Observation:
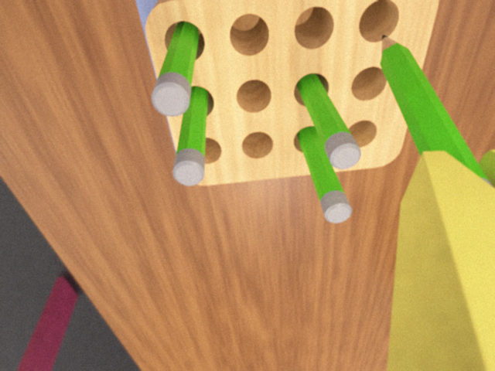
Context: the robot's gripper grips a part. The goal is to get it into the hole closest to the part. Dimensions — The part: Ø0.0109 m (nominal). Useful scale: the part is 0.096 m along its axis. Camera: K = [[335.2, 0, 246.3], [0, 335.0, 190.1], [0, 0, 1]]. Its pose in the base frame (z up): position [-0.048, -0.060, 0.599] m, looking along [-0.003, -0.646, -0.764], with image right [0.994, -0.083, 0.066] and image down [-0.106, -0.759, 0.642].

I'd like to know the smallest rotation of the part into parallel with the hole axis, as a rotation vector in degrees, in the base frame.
[-7, 7, 0]
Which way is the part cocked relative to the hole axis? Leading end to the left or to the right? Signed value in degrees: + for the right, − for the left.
7
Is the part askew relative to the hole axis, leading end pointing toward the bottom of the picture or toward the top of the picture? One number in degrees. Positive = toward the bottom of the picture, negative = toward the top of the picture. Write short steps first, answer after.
Leading end at x=383, y=36
50 mm back along its center line: x=418, y=103
If it were straight, that would be at x=446, y=84
The difference has a component of 21.4 px toward the bottom of the picture
At about 3.31 px/mm, that's 21.4 / 3.31 = 6.5 mm
Its tail end leans asin(6.5 / 50) = 7° that way, so its leading end points toward the top of the picture
Final answer: -7
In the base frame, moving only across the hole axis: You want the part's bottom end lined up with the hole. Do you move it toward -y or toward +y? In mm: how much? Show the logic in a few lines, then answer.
Move to the right ≈ -0.7 mm, along [1.00, -0.08, 0.00]
Move toward the bottom of the picture ≈ -4.1 mm, along [-0.08, -1.00, 0.00]
y: -0.7 × -0.08 + -4.1 × -1.0 = 4.2 mm
Final answer: 4.2 mm +y
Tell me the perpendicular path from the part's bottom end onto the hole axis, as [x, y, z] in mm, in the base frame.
[-0.3, 4.1, 0.0]
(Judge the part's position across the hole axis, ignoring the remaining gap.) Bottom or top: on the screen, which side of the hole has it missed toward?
bottom
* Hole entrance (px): x=378, y=21
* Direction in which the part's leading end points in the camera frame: [0.05, -0.74, 0.67]
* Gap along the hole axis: 6.0 mm
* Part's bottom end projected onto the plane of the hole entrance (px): x=378, y=32
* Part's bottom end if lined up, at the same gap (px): x=384, y=25
